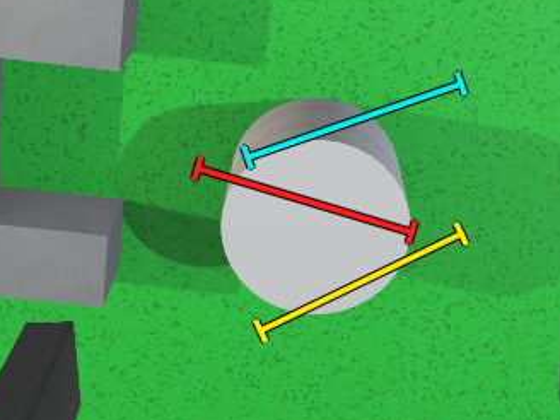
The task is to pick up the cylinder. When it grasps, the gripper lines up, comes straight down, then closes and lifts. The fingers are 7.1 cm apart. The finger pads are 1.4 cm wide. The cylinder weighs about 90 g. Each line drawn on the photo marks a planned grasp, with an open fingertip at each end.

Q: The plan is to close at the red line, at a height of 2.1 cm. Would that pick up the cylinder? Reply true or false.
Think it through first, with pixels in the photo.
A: Open fingertips: [197, 168] and [411, 232]
Way in: clear.
The fingers overlap it by 2.0 cm from their tips.
Width at the pads: 5.5 cm
Once gripped, the pads press on it head-on.
Weight: about 90 g
Center of mass: [315, 201], 0.1 cm horizontally from the middle of where it's gripped
The pads can hold that.
Answer: true
